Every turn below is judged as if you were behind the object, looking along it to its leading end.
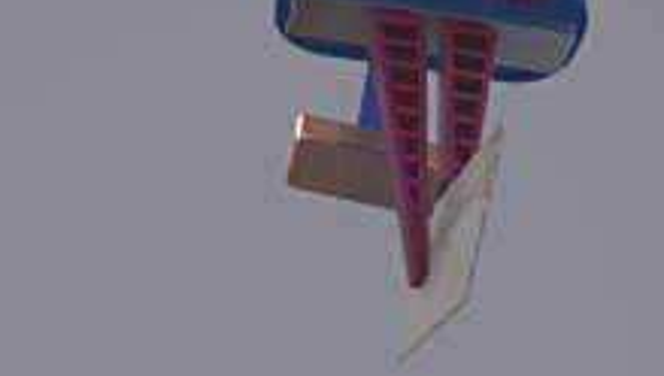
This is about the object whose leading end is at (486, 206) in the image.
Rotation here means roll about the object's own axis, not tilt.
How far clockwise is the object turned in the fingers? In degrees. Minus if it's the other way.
-9

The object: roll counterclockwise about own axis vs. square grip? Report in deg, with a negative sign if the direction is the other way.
+9
